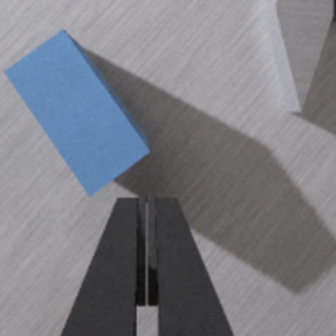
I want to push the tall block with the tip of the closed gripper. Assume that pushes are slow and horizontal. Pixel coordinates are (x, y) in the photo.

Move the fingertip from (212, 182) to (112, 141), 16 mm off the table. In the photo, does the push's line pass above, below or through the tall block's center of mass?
Below it

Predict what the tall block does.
It slides, and turns clockwise by about 10° (seen from above).
